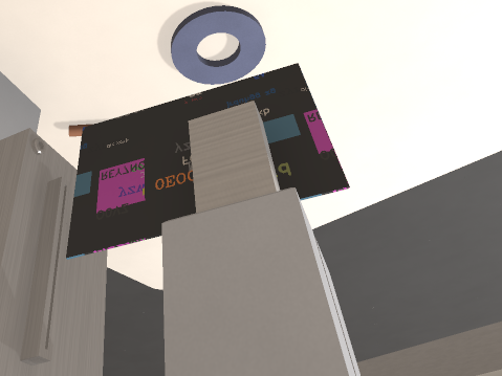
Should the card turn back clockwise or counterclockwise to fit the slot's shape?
counterclockwise
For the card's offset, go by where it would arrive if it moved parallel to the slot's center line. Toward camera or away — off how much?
8.1 mm away from the camera.
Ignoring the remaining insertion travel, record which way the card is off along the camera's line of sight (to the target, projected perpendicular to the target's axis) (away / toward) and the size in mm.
Away, 8.1 mm
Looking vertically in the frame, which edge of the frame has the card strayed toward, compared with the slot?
The top edge
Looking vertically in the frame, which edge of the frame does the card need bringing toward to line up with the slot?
The bottom edge
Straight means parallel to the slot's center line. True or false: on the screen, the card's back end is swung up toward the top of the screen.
False
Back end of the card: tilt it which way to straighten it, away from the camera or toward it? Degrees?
Toward the camera, 5.7°
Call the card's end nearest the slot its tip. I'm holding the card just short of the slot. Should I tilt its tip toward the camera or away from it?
Away from the camera.
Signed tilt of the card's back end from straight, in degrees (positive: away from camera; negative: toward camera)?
+5.7°
